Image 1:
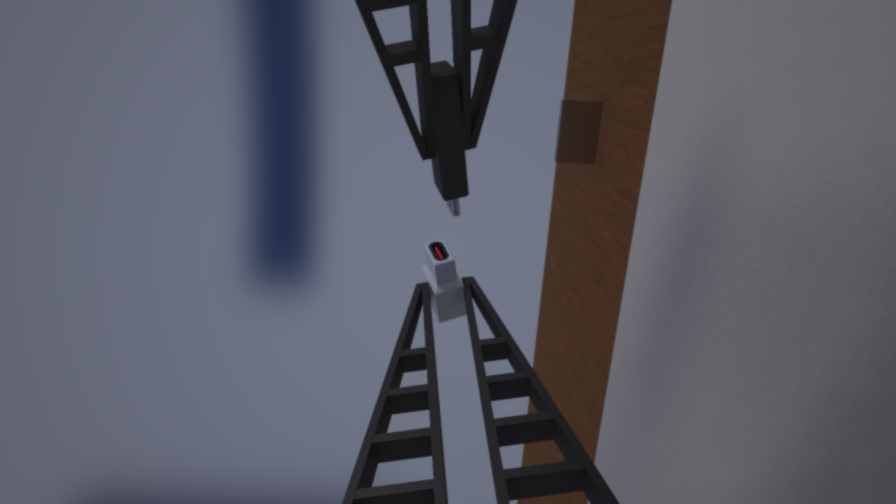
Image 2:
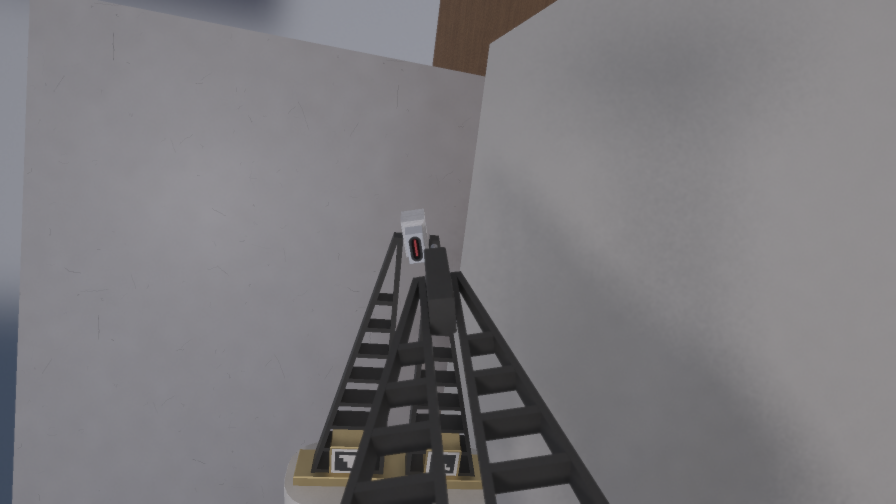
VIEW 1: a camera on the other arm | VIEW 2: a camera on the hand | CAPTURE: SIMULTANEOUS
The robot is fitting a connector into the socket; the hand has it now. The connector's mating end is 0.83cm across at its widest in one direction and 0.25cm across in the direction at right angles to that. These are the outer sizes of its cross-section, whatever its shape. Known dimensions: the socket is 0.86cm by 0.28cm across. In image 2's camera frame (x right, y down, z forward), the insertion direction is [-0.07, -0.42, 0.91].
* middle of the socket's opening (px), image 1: (438, 250)
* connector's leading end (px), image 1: (453, 210)
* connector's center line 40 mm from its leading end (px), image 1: (438, 77)
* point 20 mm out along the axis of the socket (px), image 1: (430, 194)
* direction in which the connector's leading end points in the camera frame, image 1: [0.10, 0.80, 0.59]
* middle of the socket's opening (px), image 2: (416, 249)
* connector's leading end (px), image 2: (434, 254)
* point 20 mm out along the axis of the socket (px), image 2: (417, 273)
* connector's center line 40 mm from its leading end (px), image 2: (442, 312)
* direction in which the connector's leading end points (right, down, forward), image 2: [-0.07, -0.42, 0.91]
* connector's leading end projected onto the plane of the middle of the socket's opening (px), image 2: (433, 241)
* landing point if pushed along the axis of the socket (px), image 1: (457, 241)
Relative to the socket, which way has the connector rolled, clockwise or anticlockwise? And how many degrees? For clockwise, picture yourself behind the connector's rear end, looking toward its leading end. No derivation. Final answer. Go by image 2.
clockwise, 3°
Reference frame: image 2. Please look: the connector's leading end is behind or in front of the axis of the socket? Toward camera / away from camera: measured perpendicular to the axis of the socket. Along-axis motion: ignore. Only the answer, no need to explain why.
in front
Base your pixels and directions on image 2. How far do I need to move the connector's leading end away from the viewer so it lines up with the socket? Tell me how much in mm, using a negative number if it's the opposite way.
2.6
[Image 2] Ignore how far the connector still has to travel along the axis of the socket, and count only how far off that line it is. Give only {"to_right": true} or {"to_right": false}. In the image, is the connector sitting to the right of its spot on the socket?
{"to_right": true}
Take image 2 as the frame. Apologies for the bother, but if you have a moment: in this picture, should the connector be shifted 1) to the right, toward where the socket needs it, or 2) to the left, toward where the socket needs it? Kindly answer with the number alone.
2
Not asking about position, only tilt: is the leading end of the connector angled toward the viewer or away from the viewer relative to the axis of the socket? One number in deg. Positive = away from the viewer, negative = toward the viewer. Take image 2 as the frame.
0
